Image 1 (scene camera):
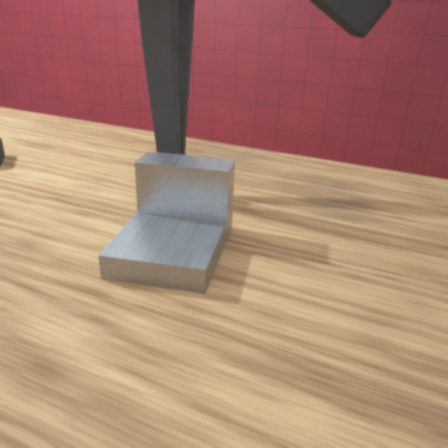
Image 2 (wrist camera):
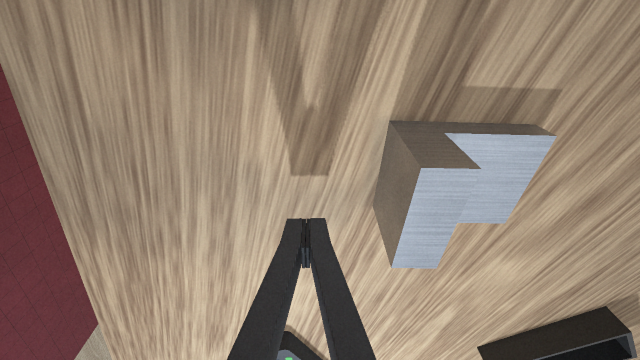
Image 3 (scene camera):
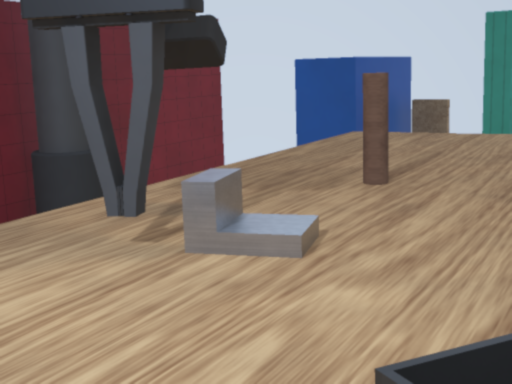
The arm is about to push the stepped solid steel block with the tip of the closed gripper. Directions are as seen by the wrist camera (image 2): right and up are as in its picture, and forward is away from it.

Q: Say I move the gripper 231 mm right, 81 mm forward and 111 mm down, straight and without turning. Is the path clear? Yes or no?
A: Yes
